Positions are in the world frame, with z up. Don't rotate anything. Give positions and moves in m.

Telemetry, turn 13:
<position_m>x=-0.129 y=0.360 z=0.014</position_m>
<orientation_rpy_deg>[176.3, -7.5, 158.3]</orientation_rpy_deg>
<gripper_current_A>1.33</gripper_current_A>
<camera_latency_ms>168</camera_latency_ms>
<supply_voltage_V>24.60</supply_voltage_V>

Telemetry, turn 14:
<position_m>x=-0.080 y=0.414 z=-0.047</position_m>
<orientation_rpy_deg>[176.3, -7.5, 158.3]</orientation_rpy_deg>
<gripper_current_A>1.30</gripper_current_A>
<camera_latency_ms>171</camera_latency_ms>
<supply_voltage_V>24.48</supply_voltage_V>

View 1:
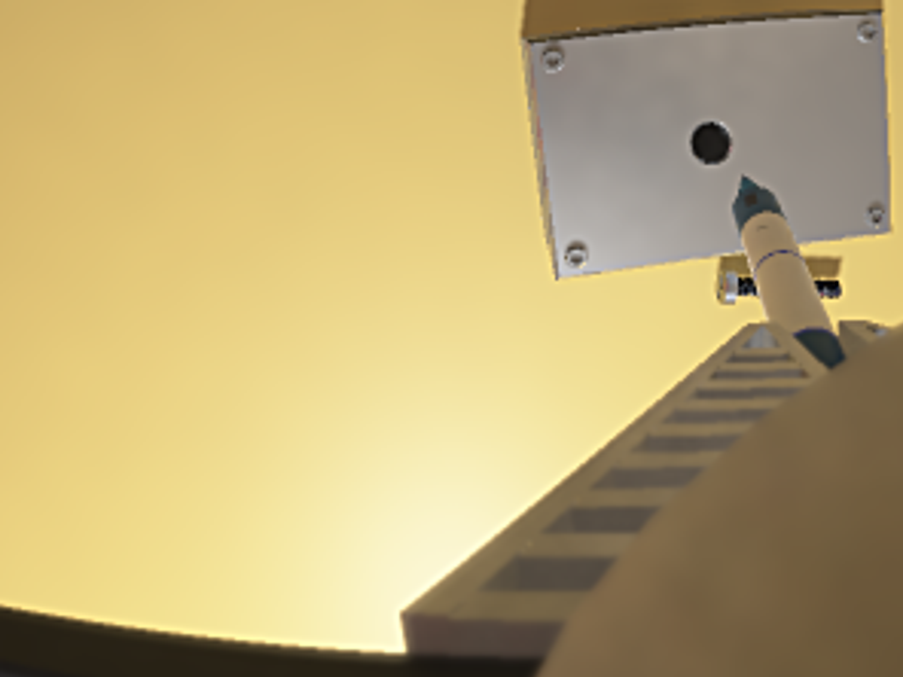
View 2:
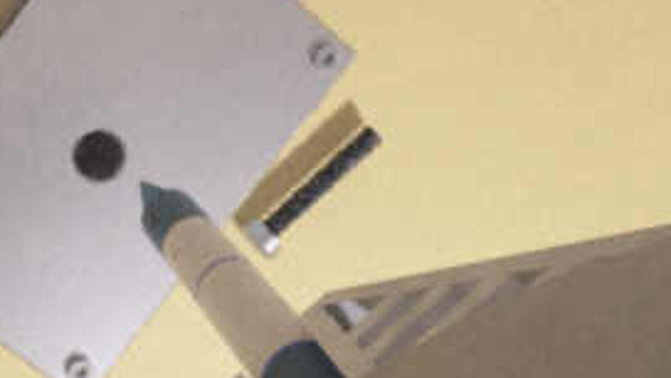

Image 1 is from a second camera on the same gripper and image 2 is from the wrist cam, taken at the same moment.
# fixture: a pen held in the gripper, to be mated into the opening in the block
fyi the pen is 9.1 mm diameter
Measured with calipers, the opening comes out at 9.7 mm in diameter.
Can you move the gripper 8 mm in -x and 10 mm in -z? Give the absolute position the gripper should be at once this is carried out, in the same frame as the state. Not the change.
x=-0.088 y=0.414 z=-0.057
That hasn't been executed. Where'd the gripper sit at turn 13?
x=-0.129 y=0.360 z=0.014
